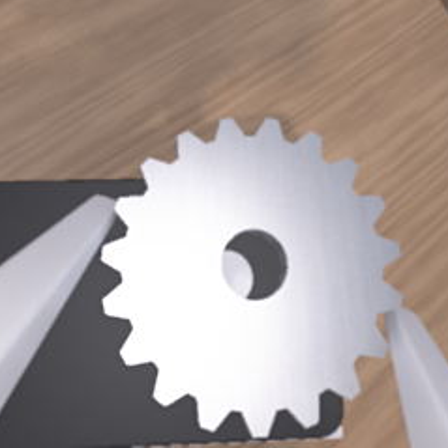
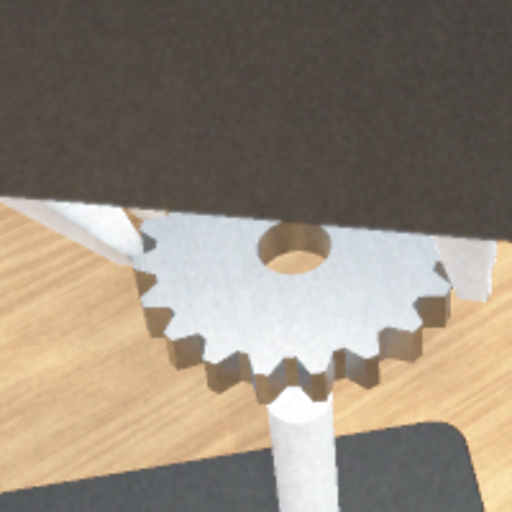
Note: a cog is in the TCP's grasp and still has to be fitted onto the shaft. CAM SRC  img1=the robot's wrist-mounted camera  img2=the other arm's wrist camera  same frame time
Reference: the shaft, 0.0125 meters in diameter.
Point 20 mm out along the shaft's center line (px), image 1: x=234, y=273
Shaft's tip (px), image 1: x=226, y=278
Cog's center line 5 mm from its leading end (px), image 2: x=295, y=259
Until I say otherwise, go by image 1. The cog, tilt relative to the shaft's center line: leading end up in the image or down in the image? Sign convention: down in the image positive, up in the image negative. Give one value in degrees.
0.0
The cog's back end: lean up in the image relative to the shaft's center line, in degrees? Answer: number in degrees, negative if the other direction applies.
0.0
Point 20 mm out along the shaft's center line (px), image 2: x=292, y=331
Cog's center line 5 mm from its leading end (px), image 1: x=252, y=265
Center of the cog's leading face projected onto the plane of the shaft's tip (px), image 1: x=232, y=276
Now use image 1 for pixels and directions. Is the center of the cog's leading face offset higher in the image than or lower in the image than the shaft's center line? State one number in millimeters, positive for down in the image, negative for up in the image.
-0.5
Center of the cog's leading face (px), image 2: x=296, y=278
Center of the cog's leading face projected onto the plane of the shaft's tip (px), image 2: x=306, y=393
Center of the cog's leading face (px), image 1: x=249, y=267
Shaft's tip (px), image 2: x=298, y=396
